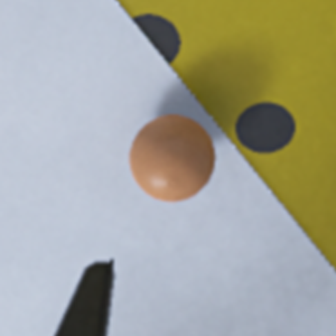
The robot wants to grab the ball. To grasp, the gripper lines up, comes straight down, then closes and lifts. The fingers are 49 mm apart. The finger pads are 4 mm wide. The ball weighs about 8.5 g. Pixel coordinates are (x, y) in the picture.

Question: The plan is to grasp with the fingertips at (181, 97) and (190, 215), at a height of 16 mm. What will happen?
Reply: It's held firmly, and lifts cleanly.
